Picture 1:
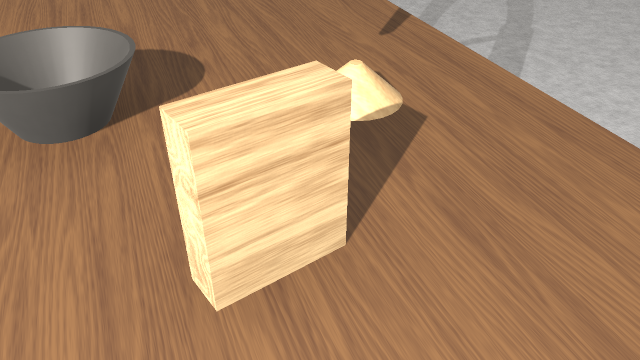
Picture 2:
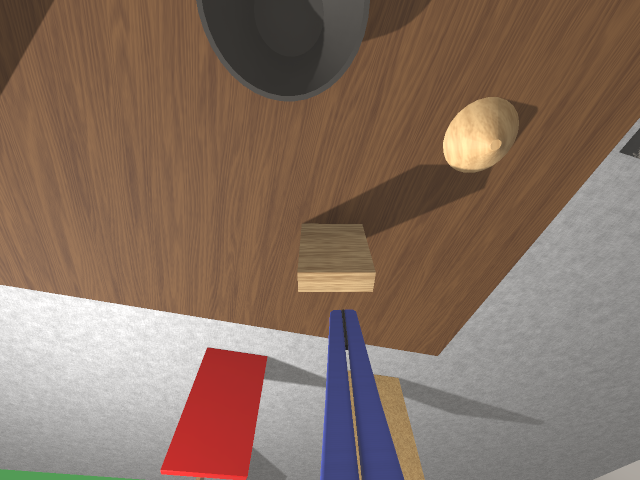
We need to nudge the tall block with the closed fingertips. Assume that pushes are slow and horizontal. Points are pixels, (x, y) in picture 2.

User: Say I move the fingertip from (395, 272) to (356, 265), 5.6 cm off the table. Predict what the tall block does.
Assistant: It slides along with almost no turn.
